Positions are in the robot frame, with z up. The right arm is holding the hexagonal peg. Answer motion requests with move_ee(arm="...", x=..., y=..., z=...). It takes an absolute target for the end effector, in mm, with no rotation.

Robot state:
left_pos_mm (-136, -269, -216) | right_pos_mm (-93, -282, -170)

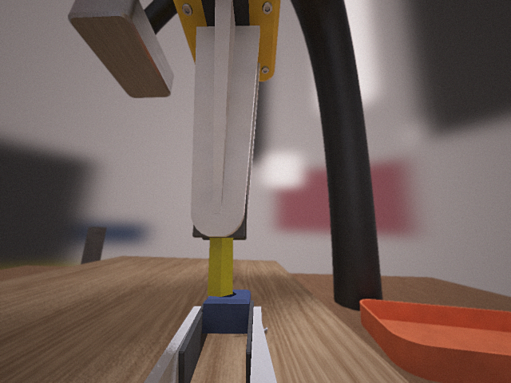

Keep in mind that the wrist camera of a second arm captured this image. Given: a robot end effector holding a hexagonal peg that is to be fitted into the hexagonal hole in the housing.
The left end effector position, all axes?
(-136, -269, -216)

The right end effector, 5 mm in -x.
move_ee(arm="right", x=-98, y=-282, z=-170)
